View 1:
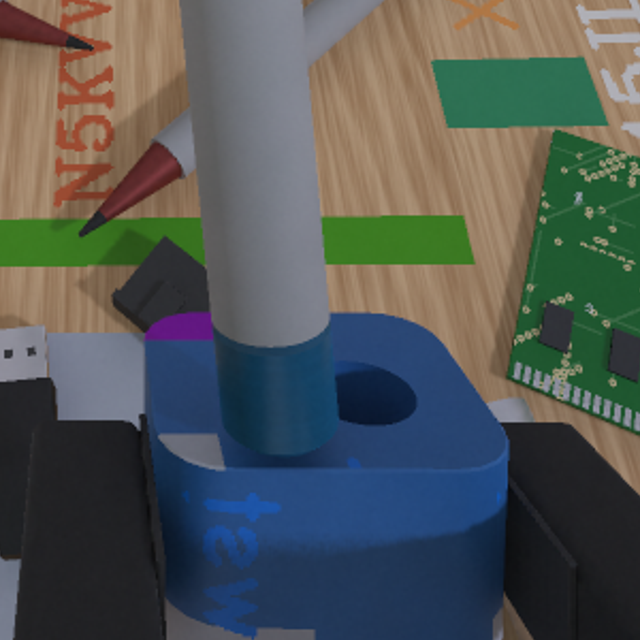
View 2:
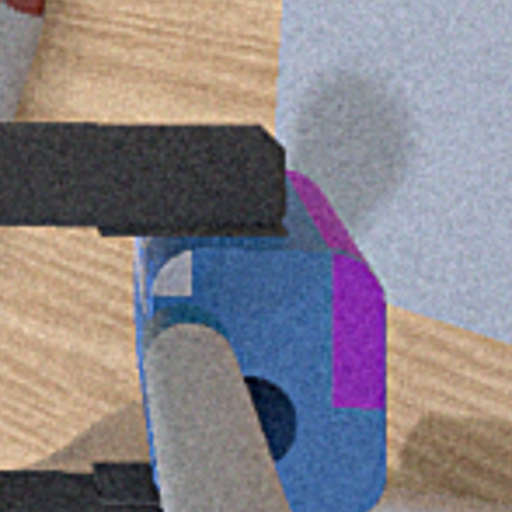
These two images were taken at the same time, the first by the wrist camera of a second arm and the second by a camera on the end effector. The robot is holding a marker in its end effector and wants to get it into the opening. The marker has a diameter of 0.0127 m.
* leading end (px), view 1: (280, 424)
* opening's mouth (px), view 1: (358, 391)
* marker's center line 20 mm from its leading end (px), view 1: (263, 252)
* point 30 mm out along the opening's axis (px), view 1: (363, 147)
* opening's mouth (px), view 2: (251, 422)
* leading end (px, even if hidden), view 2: (185, 346)
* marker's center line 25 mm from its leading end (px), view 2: (197, 396)
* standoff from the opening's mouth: 1.9 mm
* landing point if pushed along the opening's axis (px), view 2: (184, 341)
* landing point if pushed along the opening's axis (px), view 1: (279, 441)

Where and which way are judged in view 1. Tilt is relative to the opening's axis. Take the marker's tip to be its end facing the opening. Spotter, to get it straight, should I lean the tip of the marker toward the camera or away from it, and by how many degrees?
Toward the camera, 3°

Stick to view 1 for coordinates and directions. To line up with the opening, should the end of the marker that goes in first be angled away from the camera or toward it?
toward

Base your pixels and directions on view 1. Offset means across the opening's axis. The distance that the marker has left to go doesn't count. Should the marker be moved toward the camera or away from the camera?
away from the camera

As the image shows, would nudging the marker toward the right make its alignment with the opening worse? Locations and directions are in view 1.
No

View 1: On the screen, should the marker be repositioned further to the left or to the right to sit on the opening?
It should be repositioned further to the right.

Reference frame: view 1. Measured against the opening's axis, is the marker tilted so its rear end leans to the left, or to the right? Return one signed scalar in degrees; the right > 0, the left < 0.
-6

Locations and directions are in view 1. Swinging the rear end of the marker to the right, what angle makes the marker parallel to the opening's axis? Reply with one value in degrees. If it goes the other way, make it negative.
6
